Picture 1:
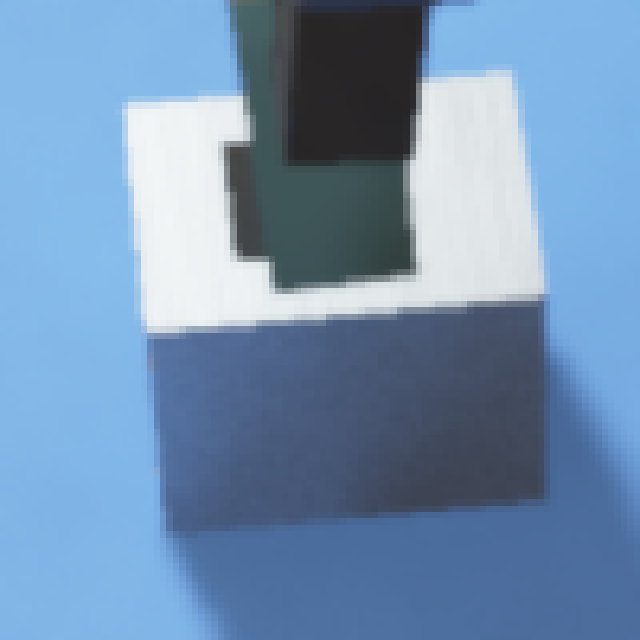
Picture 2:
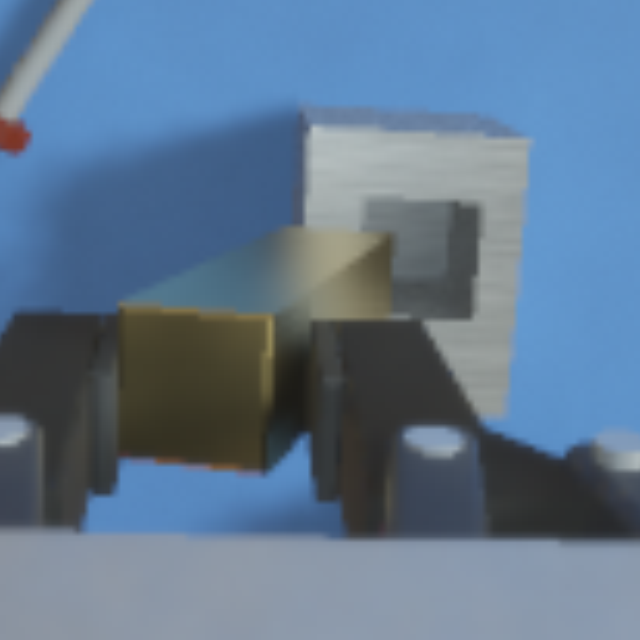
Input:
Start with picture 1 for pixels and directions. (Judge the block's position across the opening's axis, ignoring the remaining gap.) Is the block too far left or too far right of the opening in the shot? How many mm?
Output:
Right, 2.8 mm
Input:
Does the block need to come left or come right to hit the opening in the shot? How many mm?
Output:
Left, 2.8 mm
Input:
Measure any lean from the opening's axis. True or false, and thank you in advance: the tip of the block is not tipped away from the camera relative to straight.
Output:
False
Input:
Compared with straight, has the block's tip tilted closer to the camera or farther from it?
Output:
Farther from the camera.
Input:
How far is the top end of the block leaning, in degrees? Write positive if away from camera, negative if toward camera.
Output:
-16.6°
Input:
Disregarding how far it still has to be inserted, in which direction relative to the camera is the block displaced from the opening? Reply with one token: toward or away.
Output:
toward
